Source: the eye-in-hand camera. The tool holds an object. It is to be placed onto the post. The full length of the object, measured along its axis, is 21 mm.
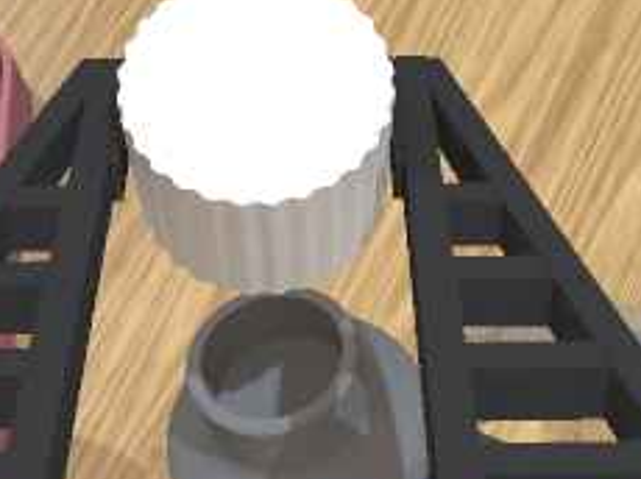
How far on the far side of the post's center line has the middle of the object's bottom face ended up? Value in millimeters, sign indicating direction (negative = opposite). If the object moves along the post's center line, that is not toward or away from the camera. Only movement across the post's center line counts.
1.6

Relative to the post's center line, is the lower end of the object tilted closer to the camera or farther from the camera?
farther

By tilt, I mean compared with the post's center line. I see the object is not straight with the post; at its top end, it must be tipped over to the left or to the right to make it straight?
It must be tipped to the left.

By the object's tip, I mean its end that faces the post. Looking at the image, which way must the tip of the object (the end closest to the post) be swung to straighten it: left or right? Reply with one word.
right

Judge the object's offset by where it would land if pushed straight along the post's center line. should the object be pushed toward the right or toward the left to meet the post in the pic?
toward the left
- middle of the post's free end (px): (271, 355)
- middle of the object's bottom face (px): (263, 183)
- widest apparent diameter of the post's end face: 171 px
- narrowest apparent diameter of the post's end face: 140 px
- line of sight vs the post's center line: 34.3°
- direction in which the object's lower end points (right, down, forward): [-0.03, 0.46, 0.89]
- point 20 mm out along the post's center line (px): (235, 264)
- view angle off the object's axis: 28.4°
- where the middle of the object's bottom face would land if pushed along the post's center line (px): (312, 329)
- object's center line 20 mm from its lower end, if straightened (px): (221, 60)
